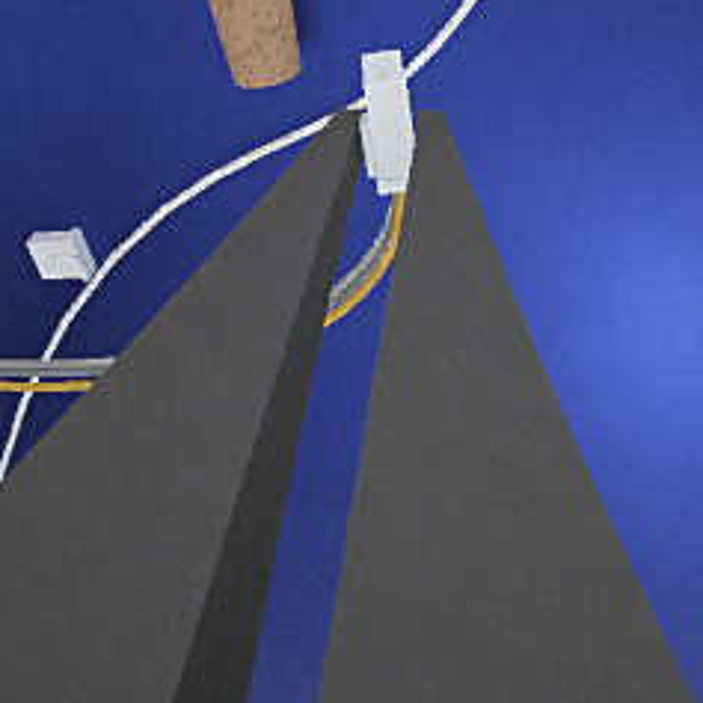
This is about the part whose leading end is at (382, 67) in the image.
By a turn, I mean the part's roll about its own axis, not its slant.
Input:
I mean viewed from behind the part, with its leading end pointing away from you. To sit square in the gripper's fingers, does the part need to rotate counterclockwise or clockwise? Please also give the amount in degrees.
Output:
counterclockwise, 9.5°
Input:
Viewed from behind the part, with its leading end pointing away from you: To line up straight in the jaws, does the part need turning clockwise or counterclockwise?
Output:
counterclockwise
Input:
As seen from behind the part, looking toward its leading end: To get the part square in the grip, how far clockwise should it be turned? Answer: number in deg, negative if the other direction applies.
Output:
-9.5
